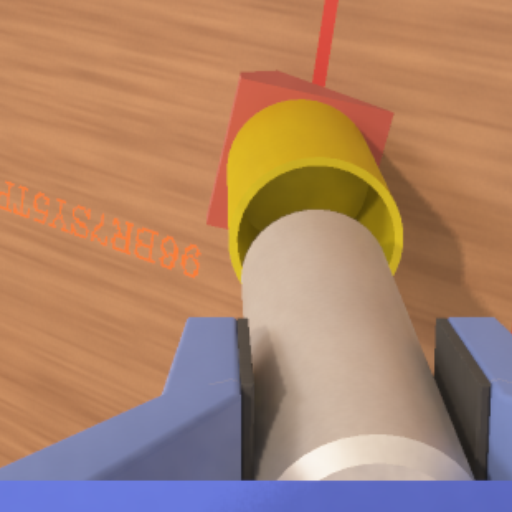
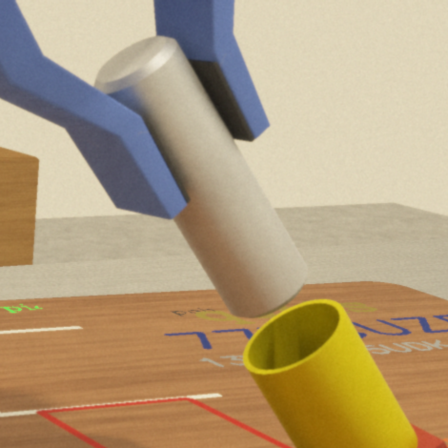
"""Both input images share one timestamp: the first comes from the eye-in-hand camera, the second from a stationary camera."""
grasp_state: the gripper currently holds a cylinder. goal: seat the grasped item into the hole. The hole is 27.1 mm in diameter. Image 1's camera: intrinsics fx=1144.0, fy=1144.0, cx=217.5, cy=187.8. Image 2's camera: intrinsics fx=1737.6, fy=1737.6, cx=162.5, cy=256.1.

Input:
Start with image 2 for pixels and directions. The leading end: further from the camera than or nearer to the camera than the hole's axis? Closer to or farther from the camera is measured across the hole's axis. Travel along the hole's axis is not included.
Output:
further

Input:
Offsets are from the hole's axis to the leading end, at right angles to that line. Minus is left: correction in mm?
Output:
-0.6 mm

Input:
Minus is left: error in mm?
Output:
0.6 mm
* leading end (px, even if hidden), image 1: (313, 275)
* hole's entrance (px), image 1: (315, 241)
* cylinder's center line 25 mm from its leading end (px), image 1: (328, 339)
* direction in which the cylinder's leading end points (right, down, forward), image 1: [0.00, -0.29, 0.96]
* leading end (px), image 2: (271, 294)
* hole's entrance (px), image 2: (293, 335)
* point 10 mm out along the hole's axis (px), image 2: (276, 307)
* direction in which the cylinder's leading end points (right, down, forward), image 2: [0.48, 0.77, 0.41]
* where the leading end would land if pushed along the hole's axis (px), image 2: (293, 332)
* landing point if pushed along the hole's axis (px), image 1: (307, 247)

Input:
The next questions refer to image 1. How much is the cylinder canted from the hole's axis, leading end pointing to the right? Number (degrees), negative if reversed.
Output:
0
